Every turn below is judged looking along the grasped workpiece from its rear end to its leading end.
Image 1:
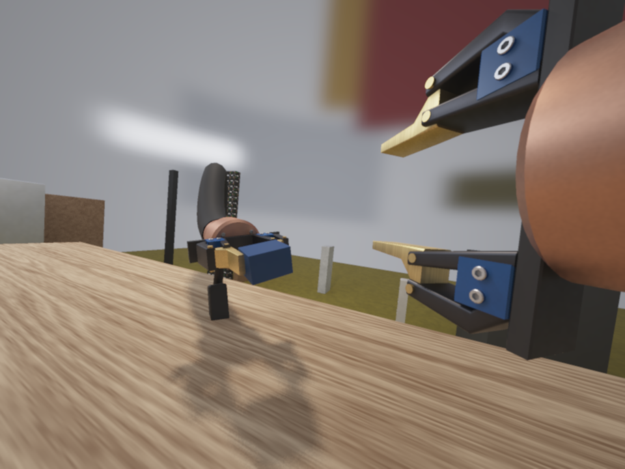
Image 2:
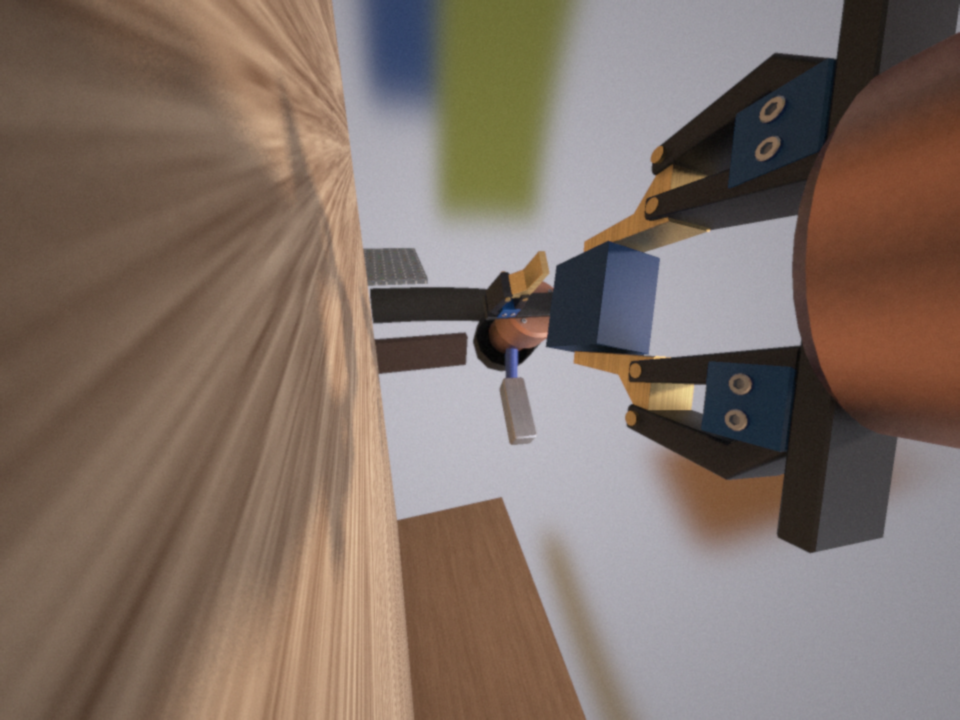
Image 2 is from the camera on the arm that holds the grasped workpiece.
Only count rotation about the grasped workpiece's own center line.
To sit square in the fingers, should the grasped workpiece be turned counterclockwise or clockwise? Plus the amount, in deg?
5.3 deg counterclockwise
